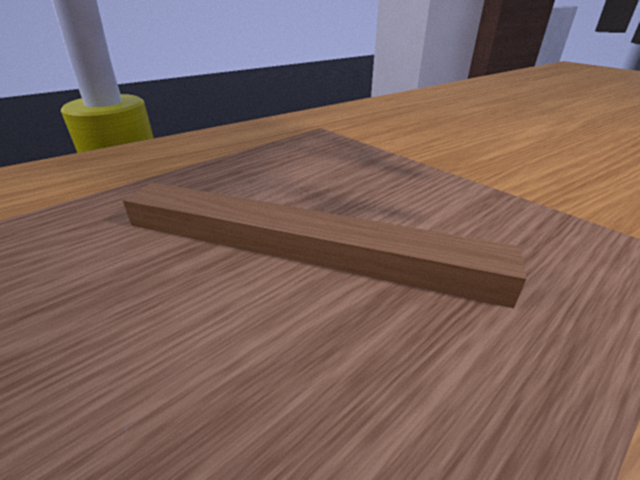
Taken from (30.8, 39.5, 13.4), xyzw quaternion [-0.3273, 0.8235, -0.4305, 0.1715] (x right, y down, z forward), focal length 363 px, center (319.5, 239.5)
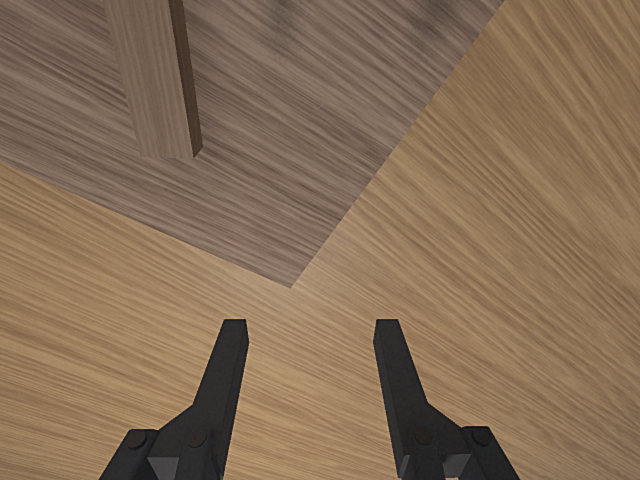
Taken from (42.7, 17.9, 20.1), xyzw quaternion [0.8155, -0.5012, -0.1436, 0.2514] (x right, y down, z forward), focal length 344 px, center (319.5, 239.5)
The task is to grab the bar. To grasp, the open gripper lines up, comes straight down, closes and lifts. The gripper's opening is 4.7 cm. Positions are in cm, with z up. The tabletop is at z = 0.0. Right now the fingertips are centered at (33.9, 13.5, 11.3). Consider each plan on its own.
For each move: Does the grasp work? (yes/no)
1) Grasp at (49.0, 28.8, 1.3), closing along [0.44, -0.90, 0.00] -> yes
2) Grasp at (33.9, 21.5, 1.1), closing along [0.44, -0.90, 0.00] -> yes
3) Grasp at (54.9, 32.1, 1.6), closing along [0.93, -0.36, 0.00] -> no
